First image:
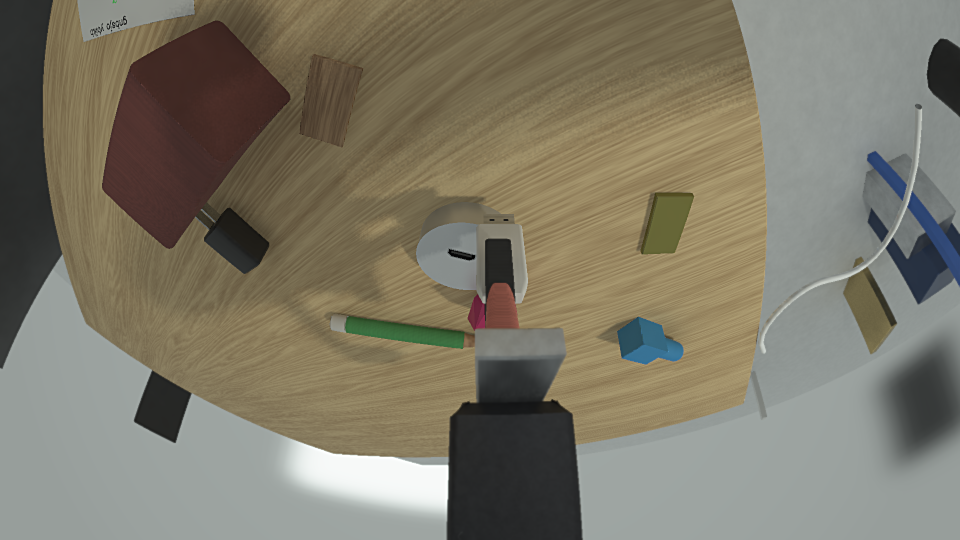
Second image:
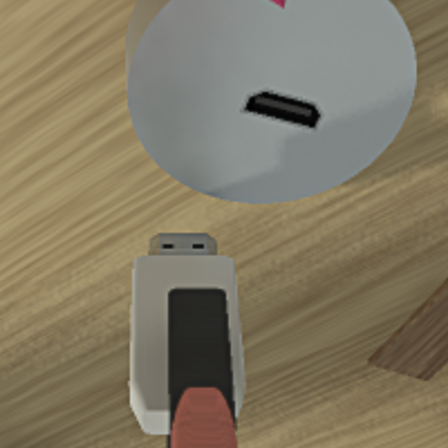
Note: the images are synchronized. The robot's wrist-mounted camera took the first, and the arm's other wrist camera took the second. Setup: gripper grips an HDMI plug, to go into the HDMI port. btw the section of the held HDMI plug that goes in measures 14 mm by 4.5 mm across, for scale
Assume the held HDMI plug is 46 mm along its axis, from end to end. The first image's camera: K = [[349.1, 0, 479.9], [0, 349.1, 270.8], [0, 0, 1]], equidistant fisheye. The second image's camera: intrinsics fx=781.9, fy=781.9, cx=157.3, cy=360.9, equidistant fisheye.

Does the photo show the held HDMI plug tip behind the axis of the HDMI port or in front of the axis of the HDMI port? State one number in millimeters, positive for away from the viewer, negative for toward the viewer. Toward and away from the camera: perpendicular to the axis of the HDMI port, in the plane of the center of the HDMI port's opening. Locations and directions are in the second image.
25.5
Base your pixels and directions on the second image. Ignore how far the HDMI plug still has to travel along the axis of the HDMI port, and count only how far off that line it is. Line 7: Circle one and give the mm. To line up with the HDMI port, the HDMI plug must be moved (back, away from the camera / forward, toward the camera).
Forward, toward the camera, 25.5 mm
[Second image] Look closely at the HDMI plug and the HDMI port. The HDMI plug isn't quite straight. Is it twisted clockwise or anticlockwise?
anticlockwise
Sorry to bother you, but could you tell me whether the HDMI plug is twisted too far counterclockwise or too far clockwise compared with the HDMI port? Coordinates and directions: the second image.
Counterclockwise
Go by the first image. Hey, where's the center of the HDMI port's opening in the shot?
(461, 255)
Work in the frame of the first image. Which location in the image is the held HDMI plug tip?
(498, 217)
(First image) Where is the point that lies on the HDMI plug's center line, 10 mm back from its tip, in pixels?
(499, 232)
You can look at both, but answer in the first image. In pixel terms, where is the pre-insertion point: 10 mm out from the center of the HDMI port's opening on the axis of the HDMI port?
(459, 269)
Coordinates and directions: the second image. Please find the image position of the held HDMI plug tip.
(182, 240)
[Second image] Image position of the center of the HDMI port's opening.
(284, 108)
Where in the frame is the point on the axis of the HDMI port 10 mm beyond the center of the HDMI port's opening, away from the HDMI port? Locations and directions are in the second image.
(294, 139)
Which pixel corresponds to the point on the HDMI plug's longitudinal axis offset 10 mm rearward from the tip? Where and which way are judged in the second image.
(183, 274)
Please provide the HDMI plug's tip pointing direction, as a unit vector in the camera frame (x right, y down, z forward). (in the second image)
[0.00, -0.77, 0.63]
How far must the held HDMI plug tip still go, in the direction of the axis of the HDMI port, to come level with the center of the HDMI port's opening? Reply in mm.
3.0 mm
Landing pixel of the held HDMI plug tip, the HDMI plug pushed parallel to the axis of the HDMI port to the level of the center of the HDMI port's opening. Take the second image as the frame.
(181, 230)
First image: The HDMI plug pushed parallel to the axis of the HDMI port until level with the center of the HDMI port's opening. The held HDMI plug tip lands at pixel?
(498, 213)
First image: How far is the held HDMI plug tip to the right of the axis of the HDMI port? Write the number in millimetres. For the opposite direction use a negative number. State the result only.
16.7
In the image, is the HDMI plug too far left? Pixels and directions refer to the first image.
No
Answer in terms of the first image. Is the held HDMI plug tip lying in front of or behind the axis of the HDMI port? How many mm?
in front, 31.5 mm
